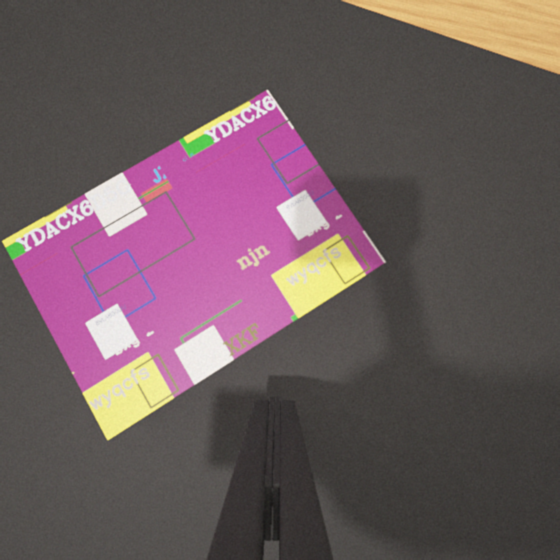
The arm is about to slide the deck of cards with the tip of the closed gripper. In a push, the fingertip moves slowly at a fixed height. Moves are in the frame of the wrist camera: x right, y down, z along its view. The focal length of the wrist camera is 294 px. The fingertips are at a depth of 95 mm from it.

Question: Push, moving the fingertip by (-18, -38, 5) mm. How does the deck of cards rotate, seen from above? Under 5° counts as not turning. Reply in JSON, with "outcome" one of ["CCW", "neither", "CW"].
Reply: {"outcome": "neither"}
